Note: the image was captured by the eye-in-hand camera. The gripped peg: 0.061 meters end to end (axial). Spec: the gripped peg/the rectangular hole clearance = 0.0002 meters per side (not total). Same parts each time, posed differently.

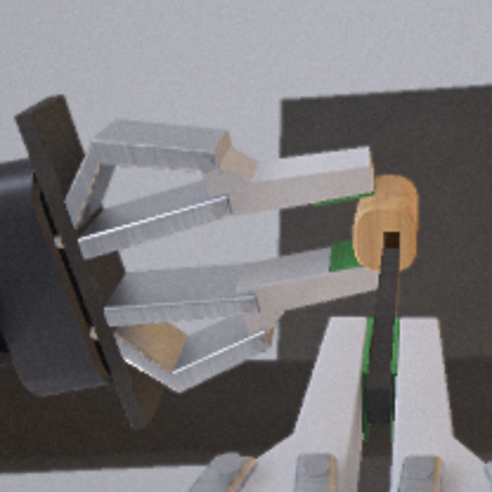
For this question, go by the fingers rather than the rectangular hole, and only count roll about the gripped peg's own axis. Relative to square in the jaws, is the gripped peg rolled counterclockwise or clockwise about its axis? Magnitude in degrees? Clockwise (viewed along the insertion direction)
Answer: 0°
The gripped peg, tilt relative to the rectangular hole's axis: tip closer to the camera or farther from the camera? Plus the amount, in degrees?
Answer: 0°
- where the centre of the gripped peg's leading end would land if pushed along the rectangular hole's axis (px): [392, 246]

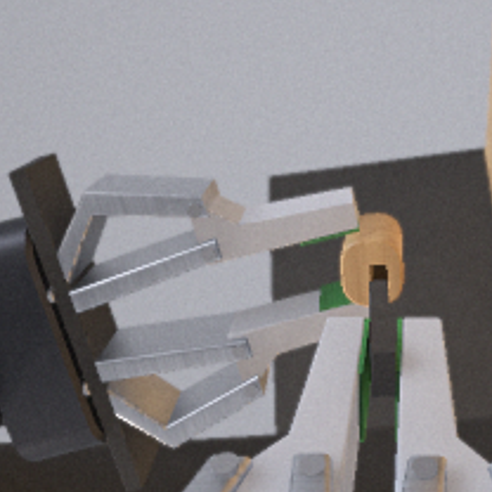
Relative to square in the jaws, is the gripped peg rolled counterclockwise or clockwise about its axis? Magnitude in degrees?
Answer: counterclockwise, 1°
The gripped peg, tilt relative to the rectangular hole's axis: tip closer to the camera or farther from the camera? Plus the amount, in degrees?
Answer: farther, 11°
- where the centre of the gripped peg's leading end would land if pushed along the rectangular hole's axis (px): [379, 279]
